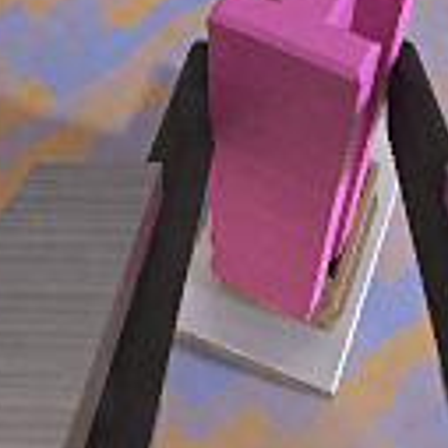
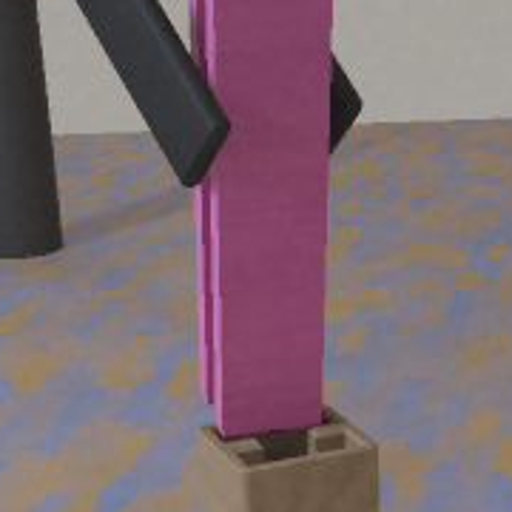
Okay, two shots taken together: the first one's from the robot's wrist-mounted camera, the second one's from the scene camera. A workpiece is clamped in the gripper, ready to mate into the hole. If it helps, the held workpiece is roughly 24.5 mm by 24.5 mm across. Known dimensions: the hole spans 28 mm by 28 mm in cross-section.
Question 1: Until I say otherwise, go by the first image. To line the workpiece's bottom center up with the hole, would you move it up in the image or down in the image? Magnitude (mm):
up, 13.6 mm

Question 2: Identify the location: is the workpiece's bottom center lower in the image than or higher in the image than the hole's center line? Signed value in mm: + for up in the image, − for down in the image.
-13.6

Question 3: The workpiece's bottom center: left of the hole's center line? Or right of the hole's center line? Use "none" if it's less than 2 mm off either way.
left

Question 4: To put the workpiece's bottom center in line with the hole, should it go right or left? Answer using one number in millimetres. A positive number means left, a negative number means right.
-3.8

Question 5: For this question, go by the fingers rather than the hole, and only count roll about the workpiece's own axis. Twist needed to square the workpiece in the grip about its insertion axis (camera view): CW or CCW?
CCW

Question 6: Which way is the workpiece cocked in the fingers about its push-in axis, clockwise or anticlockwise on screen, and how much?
clockwise, 25°

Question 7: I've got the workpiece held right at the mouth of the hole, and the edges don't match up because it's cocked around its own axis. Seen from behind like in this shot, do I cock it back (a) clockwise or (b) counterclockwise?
b

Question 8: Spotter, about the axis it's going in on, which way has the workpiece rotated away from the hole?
Clockwise

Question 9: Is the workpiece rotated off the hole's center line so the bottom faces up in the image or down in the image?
down

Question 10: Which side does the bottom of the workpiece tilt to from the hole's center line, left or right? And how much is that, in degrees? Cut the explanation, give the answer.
left, 3°

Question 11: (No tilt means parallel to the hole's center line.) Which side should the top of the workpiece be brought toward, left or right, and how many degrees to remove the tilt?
Left, 3°
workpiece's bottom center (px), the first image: (282, 254)
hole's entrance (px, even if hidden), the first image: (296, 201)
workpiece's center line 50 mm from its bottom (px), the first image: (295, 157)
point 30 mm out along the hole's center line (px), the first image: (298, 162)
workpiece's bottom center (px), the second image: (259, 411)
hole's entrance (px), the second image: (285, 435)
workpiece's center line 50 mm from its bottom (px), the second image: (259, 211)
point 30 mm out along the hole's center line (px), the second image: (279, 311)
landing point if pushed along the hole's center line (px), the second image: (260, 419)
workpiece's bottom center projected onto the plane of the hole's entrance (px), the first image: (282, 256)

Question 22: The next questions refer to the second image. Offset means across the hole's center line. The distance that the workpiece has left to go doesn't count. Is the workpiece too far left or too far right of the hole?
left

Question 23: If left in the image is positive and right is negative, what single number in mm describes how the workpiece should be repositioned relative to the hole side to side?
-5.9 mm
